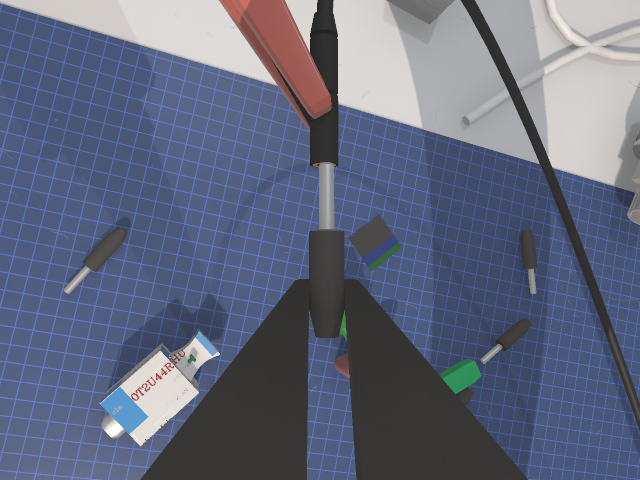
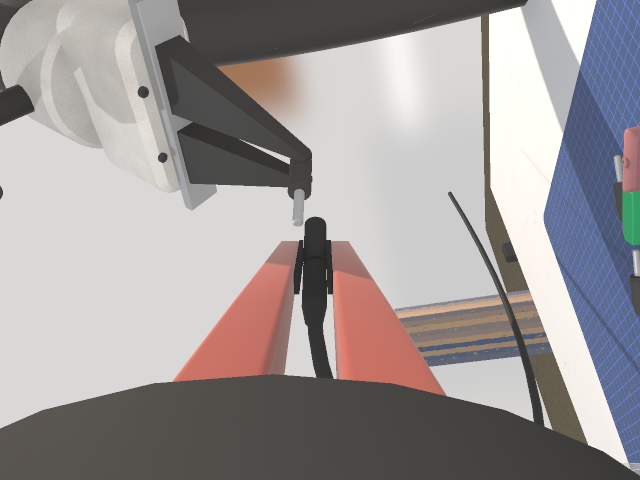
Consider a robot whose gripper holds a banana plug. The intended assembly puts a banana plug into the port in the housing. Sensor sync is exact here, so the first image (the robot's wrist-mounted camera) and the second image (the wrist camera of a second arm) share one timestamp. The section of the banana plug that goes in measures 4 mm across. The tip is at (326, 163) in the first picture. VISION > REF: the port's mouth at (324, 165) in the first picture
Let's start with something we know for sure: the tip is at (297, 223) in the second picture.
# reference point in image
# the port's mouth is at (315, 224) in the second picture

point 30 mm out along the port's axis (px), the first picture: (324, 274)
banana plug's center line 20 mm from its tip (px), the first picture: (326, 239)
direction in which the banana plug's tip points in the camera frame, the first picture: [0.00, -1.00, 0.06]
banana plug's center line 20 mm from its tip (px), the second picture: (299, 188)
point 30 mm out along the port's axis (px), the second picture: (316, 173)
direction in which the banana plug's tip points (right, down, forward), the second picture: [0.00, 0.73, -0.69]
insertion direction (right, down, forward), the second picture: [0.00, 0.73, -0.69]
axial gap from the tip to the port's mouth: 0.8 mm
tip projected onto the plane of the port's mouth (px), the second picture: (297, 225)
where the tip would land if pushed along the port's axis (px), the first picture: (326, 159)
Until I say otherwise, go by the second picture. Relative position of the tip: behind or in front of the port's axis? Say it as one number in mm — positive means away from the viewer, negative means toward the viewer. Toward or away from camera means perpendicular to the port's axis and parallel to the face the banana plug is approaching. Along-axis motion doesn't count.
0.7
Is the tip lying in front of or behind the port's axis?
behind
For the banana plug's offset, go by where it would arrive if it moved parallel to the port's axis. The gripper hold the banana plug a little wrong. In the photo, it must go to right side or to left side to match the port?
Right side
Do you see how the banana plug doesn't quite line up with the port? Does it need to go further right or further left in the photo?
It needs to go further right.
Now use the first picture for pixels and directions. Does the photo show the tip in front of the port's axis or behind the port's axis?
in front
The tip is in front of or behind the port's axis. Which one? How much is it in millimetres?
in front, 6.4 mm
